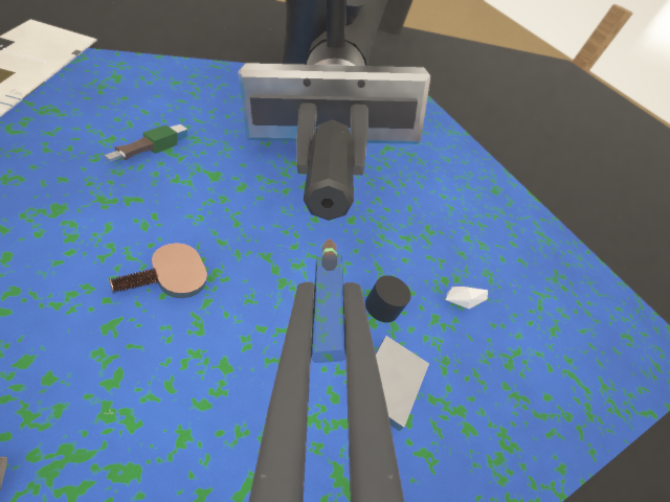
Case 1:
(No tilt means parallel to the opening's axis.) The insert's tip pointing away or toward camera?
away
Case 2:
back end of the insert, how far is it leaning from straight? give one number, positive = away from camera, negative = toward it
-5°
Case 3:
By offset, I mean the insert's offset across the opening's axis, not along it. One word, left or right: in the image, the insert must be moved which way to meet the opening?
left
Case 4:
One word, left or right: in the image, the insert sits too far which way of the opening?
right
